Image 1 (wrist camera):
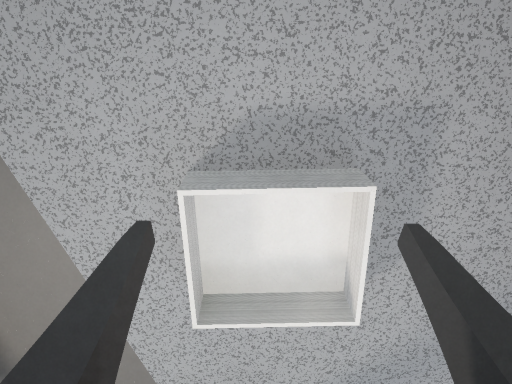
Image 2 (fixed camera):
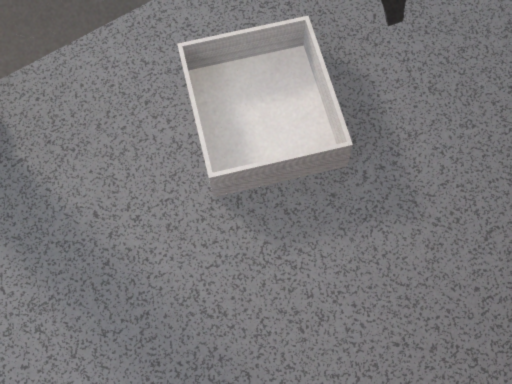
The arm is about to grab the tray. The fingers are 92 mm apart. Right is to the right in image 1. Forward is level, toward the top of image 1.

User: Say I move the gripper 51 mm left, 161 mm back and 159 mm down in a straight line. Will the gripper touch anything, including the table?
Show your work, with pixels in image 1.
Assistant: Path of the gripper's tip: (277, 231) to (211, 298)
Height above the table: 164 mm to 6 mm
After 206 mm, a finger hits the tray at (276, 323).
Answer: Yes.
